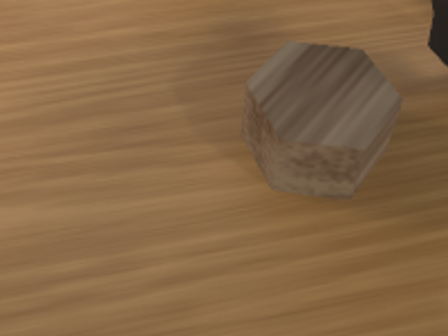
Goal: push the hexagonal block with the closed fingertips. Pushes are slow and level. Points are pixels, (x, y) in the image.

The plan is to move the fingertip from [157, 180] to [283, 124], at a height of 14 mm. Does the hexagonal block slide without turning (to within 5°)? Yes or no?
Yes
